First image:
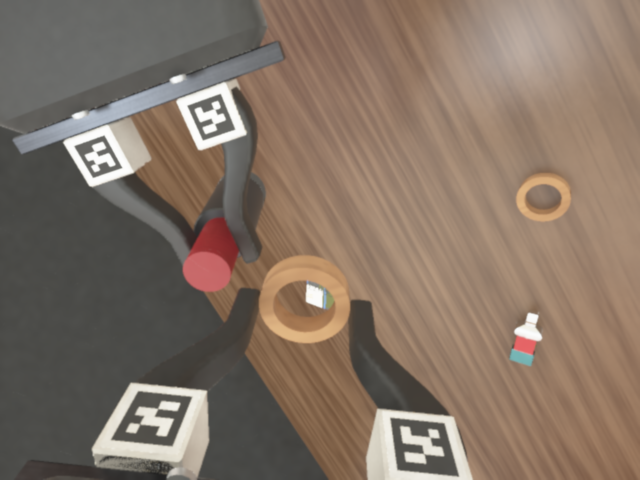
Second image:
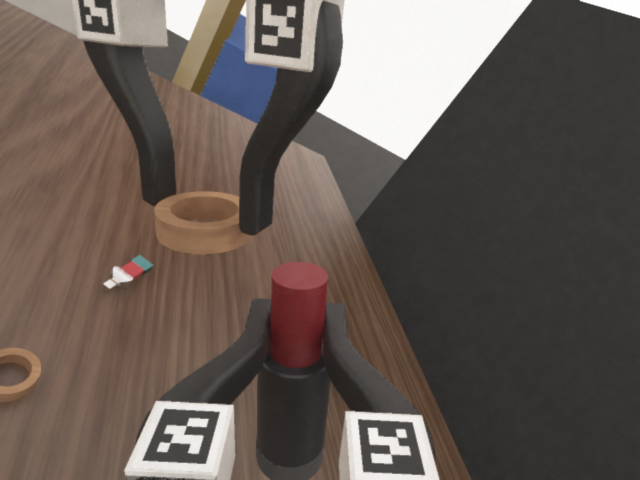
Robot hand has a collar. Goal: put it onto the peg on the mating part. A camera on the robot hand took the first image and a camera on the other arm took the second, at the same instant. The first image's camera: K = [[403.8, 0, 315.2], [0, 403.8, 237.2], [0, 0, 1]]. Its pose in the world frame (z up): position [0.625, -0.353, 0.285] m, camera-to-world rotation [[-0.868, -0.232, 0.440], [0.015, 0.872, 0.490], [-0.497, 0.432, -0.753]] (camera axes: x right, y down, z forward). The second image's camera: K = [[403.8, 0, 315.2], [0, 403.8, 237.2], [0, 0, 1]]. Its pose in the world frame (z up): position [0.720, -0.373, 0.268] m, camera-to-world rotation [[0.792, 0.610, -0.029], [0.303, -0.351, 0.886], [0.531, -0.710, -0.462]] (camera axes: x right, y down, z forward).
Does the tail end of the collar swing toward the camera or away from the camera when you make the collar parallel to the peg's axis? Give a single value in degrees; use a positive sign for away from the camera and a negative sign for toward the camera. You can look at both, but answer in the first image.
+1
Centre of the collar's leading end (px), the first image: (306,292)
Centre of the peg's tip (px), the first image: (206,272)
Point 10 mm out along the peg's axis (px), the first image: (199,288)
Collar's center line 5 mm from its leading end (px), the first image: (305,301)
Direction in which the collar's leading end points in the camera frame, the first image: [0.05, -0.44, 0.90]
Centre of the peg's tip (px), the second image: (300,274)
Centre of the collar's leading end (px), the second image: (205,232)
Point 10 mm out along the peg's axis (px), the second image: (301,244)
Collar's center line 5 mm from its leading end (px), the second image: (205,218)
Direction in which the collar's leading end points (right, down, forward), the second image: [-0.10, 0.89, 0.45]
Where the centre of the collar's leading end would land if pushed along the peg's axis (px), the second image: (206,245)
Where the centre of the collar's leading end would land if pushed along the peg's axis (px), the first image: (306,284)
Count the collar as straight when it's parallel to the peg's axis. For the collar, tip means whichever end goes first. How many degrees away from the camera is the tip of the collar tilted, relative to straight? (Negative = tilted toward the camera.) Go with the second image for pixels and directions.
3°
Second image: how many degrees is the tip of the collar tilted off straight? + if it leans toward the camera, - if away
-3°
